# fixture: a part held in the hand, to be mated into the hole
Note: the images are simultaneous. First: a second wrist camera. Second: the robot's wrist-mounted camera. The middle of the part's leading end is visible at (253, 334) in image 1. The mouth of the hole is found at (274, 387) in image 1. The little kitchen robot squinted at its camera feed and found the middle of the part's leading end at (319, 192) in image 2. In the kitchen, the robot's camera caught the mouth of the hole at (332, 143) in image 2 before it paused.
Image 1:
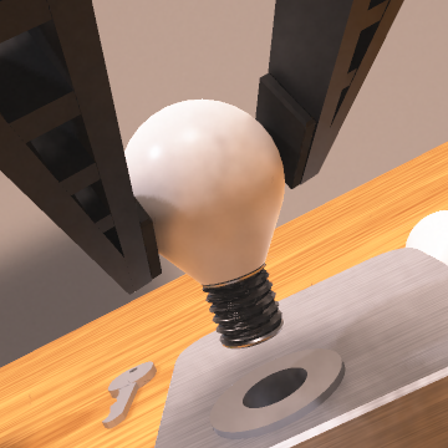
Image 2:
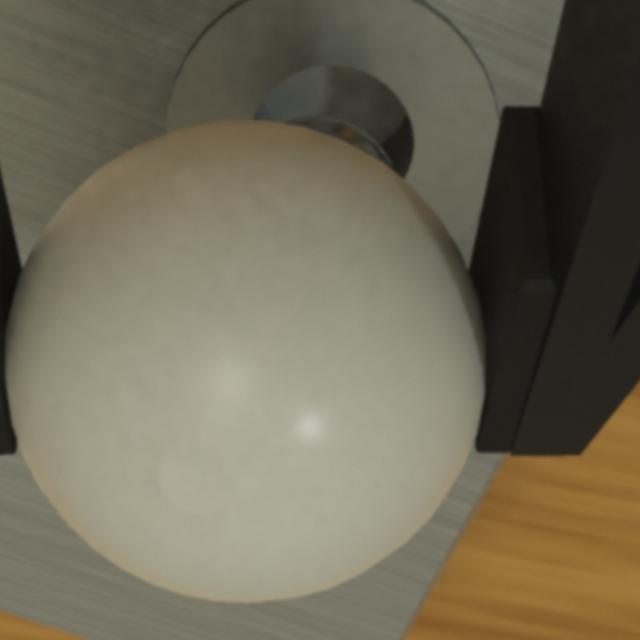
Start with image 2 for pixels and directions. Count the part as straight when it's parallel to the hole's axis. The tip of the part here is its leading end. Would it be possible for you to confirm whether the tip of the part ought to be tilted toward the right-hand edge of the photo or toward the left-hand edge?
It ought to be tilted toward the left-hand edge.

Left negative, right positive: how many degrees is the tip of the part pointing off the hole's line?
6°

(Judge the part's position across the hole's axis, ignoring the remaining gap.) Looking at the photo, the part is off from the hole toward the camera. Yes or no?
Yes

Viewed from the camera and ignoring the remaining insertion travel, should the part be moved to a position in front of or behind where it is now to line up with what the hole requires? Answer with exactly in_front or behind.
behind

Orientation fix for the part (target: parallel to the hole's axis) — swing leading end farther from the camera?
no

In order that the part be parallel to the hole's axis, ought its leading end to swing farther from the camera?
no

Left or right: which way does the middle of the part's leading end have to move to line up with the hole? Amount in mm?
0.6 mm right

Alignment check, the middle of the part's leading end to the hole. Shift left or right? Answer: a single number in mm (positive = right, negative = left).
0.6
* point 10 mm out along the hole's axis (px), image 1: (250, 338)
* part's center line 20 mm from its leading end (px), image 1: (217, 227)
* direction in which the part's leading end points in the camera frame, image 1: [0.31, 0.94, 0.16]
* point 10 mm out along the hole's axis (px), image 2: (326, 199)
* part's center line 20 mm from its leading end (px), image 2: (270, 306)
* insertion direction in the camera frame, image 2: [0.04, -0.54, 0.84]
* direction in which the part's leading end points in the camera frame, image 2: [0.15, -0.47, 0.87]
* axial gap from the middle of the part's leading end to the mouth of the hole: 10.6 mm
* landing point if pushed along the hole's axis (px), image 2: (325, 133)
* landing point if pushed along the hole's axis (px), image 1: (279, 386)
